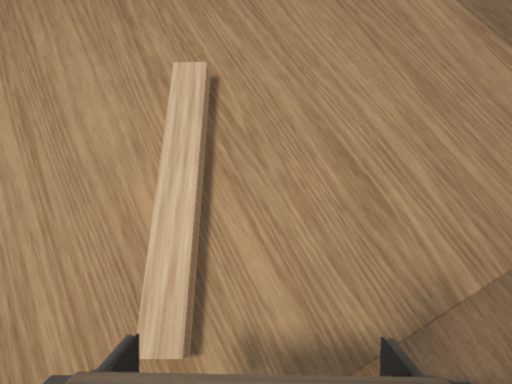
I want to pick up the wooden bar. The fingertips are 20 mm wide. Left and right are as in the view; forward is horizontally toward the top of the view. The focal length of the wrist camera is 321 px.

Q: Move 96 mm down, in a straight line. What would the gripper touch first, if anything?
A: The wooden bar

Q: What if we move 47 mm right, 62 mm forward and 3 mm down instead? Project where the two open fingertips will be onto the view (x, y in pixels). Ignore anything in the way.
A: (244, 224) and (447, 226)

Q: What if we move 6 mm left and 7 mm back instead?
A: (122, 373) and (367, 377)

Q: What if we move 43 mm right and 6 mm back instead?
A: (234, 369) and (480, 373)

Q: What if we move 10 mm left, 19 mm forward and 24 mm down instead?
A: (140, 311) and (339, 314)

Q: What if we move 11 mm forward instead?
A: (143, 328) and (376, 331)

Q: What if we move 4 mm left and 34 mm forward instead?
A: (141, 278) and (361, 280)

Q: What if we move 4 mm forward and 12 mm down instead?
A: (148, 344) and (370, 348)
